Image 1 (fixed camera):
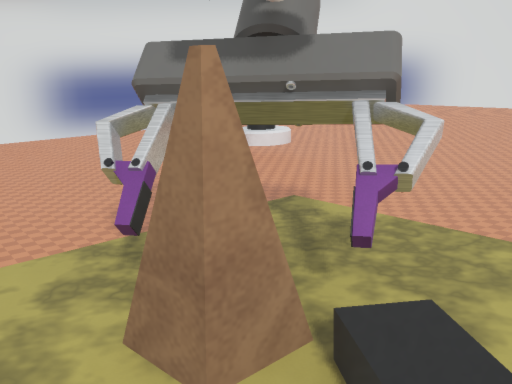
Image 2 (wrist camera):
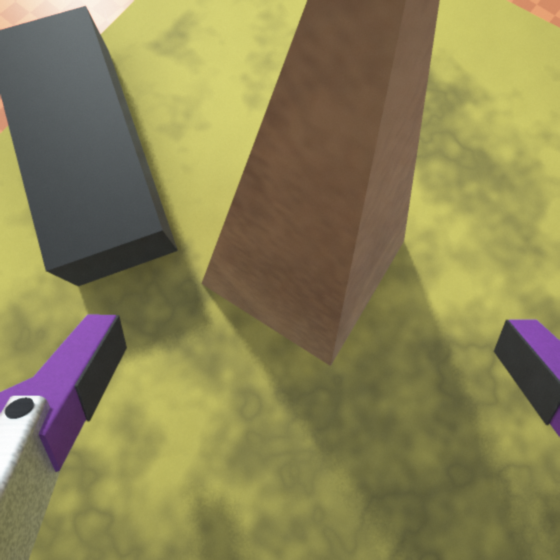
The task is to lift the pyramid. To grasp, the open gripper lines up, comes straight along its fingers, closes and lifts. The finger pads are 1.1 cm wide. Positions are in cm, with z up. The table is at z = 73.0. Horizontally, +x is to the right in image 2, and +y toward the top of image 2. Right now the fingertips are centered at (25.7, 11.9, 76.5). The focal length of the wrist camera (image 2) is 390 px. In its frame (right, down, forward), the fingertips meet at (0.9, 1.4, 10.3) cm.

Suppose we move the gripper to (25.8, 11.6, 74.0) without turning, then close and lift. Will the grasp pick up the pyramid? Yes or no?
No

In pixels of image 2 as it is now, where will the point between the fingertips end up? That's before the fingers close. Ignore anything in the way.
(309, 351)

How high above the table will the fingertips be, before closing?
1.0 cm

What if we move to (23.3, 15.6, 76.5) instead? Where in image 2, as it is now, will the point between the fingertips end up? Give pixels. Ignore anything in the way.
(226, 202)
